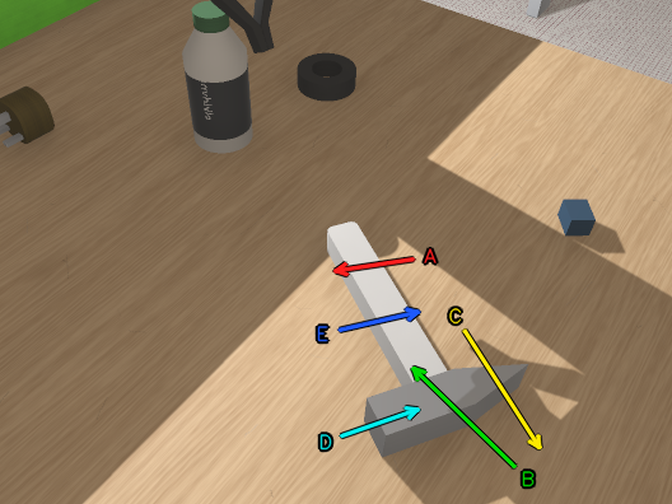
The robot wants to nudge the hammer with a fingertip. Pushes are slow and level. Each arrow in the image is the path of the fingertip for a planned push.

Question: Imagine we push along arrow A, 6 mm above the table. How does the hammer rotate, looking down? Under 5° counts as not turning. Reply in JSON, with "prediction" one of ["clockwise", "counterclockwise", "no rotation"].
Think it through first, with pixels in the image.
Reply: The push goes from [412, 259] to [336, 270].
In the image, it goes mostly left.
The center of mass is at [431, 396]. Projected to the push's height, it's at [429, 402].
The push's line passes above the center of mass.
Pushing left, above the center of mass, turns it counterclockwise.
Answer: {"prediction": "counterclockwise"}
